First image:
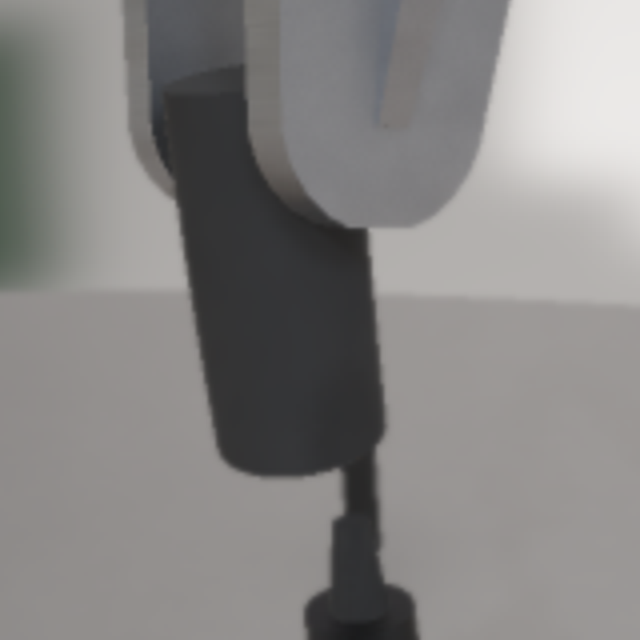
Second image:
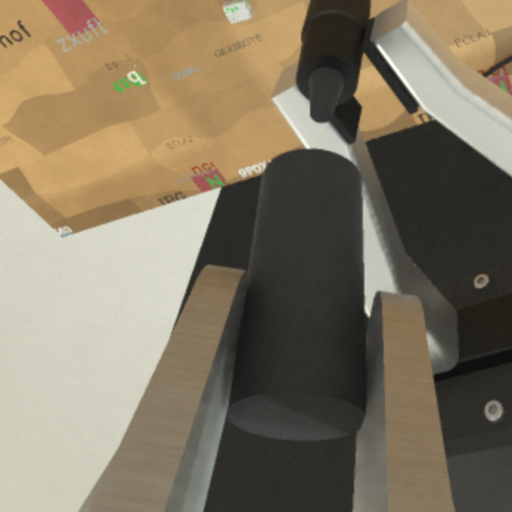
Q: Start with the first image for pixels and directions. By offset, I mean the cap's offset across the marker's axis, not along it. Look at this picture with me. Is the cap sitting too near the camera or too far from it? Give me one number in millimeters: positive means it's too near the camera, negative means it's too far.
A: +3.2 mm
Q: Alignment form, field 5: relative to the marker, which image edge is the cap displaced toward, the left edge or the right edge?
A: Left edge
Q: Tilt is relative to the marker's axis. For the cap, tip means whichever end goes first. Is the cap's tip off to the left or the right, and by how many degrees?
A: The right, 3°
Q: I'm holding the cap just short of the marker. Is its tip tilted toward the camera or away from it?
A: Away from the camera.
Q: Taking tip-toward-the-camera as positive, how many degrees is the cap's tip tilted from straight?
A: -8 degrees
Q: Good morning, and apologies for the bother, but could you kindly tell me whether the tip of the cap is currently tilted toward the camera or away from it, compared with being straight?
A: Away
